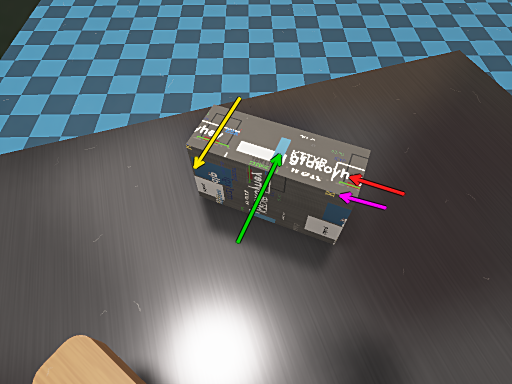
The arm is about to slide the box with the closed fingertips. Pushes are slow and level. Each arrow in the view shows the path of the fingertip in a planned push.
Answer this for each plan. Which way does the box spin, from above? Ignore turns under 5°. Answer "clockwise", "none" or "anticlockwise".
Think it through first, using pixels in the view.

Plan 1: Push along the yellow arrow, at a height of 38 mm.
Center of mass: (275, 175)
Path: (239, 98) to (195, 166)
Looking along the push, its line passes 41 mm right of the center of mass.
Pushing on the right turns it counterclockwise.
Answer: anticlockwise
